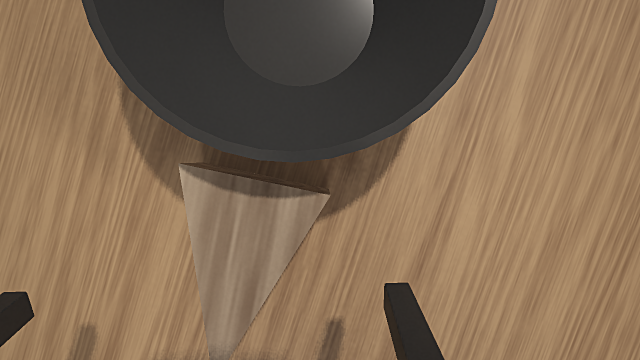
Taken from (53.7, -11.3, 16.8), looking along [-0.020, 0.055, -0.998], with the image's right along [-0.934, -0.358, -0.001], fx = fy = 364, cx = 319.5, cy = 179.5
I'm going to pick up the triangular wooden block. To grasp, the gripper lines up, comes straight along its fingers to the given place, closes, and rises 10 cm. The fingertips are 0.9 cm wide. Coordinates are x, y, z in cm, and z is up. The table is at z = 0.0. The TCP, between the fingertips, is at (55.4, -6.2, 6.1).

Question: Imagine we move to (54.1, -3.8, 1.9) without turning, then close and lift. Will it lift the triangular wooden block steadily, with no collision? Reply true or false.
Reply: true

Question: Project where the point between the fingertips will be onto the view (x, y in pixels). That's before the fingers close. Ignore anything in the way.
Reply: (248, 323)

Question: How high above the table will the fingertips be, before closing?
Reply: 1.9 cm
